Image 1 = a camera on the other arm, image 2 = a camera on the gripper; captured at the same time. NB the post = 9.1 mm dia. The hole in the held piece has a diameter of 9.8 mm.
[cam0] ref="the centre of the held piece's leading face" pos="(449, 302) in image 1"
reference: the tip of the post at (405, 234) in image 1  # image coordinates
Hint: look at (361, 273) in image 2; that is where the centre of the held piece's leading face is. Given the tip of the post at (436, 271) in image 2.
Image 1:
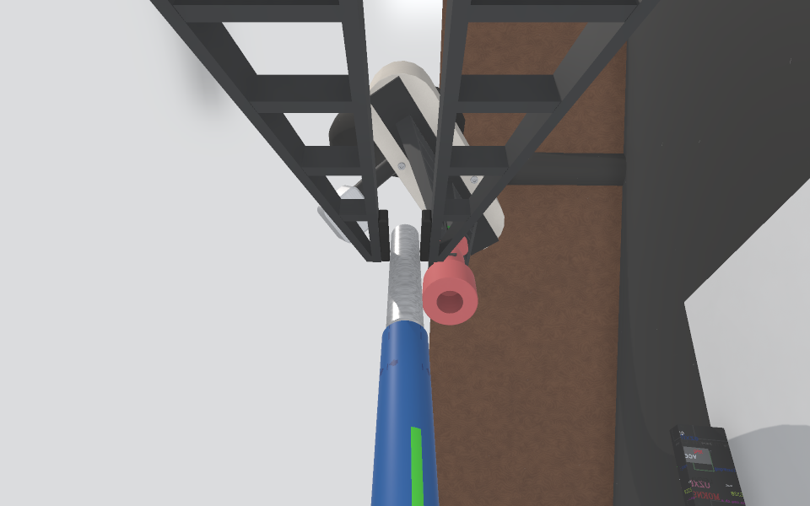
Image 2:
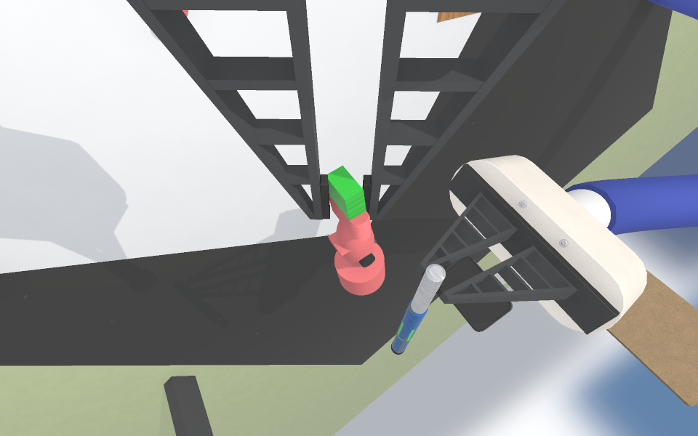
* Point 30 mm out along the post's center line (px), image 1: (405, 197)
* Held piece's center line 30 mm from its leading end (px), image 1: (448, 265)
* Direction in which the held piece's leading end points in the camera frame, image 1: [-0.07, 0.43, -0.90]
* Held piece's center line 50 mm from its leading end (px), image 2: (350, 214)
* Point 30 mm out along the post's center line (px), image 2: (452, 240)
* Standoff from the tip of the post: 0.3 cm
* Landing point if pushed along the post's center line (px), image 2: (361, 276)
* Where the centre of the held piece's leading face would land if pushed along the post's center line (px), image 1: (450, 307)
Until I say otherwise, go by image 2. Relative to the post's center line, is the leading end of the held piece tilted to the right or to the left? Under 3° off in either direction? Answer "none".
Right
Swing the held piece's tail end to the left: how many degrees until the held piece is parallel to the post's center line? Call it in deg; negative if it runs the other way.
-6
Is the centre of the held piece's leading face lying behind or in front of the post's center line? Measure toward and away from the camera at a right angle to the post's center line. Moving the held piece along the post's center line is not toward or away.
In front
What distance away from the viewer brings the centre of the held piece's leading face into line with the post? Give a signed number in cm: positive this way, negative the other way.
+1.4
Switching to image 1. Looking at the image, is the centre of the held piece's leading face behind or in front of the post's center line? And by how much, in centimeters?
Behind, 3.2 cm
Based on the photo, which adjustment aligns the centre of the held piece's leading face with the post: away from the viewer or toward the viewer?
Toward
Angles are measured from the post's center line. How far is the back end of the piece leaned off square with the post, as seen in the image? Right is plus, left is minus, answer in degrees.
3°
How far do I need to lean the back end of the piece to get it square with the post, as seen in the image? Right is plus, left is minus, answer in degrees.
-3°
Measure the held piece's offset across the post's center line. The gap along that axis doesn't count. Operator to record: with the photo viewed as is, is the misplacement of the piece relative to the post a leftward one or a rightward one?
Rightward
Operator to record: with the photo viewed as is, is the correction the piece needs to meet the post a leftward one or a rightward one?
Leftward
